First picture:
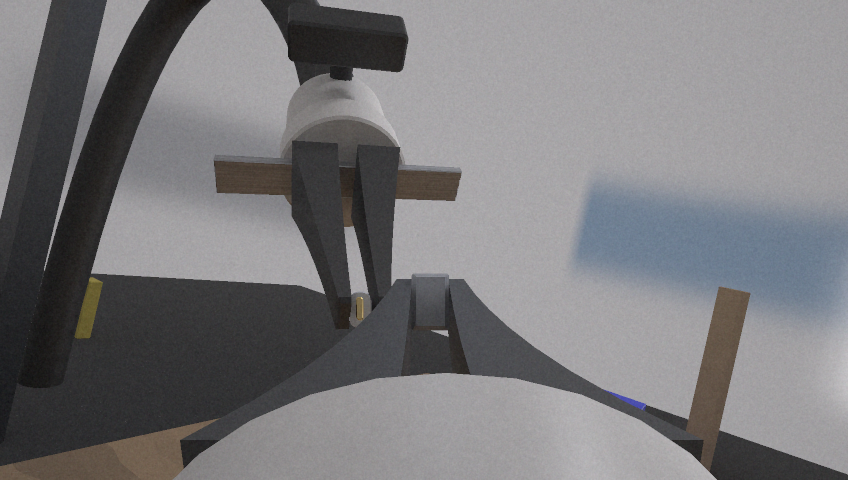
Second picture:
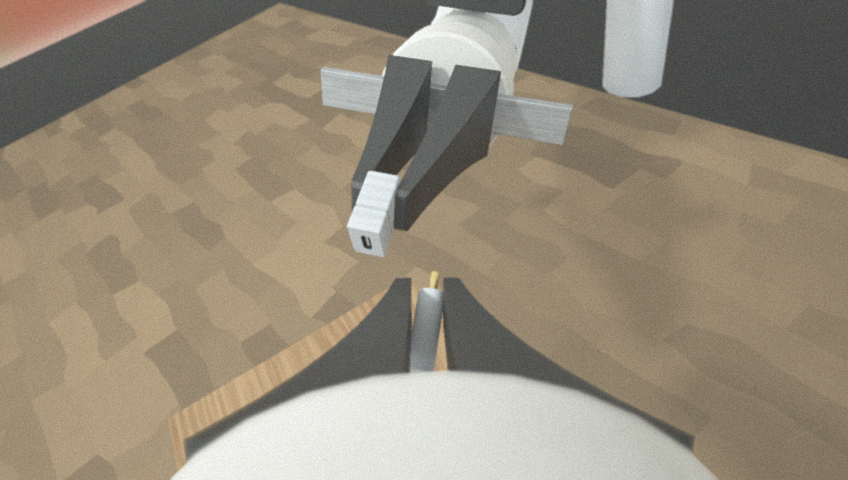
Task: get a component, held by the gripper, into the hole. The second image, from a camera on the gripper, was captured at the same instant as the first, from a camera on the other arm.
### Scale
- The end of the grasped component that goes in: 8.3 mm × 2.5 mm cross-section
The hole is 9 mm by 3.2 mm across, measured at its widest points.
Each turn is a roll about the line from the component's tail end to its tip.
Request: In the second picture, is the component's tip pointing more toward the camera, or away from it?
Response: away
